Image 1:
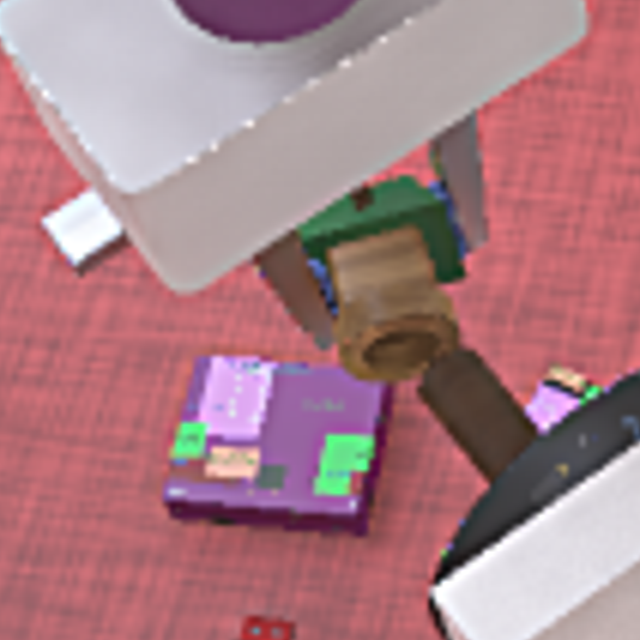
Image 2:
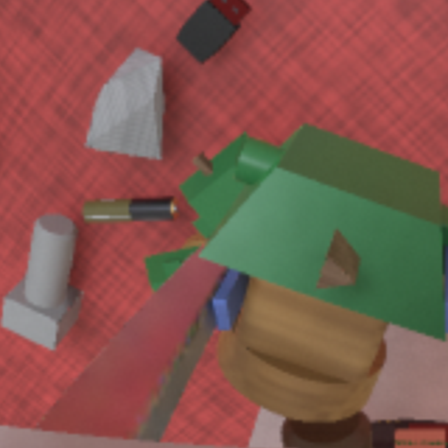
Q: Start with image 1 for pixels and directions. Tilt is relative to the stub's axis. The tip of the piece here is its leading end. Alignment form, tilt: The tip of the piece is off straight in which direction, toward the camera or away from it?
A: The tip is off straight by 5° toward the camera.

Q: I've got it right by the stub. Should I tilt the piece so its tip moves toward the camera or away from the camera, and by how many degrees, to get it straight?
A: Tip away from the camera, 5°

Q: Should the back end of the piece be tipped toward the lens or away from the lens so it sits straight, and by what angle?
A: Toward the lens, 5°

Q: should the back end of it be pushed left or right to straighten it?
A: left

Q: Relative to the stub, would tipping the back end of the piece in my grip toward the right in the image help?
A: No

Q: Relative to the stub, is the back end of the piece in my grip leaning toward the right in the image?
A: Yes

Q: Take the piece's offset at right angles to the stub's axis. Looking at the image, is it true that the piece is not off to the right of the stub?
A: Yes
